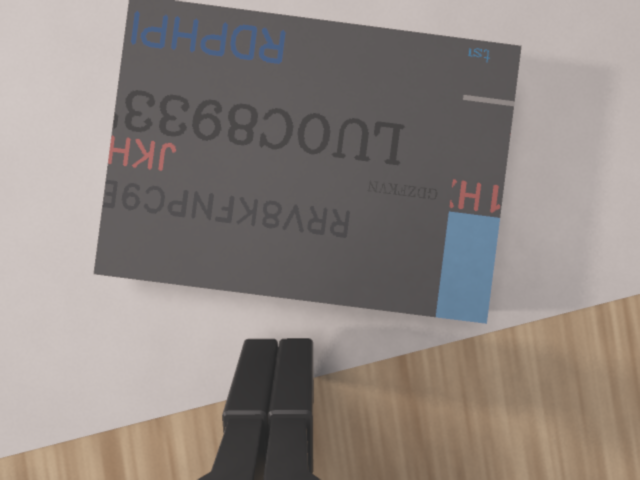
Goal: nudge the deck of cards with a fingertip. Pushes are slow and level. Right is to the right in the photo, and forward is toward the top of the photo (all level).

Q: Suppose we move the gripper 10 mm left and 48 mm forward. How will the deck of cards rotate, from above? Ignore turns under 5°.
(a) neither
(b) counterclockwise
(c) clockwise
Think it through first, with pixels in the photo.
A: The push goes from (279, 365) to (240, 186).
In the photo, it goes mostly up.
The center of mass is at (309, 166).
The push's line passes left of the center of mass.
Pushing up, left of the center of mass, turns it clockwise.
Answer: c

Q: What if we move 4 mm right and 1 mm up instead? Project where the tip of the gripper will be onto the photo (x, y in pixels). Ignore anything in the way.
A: (293, 365)

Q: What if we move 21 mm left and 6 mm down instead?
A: (207, 359)

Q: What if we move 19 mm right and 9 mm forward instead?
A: (350, 333)

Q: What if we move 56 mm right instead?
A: (489, 364)
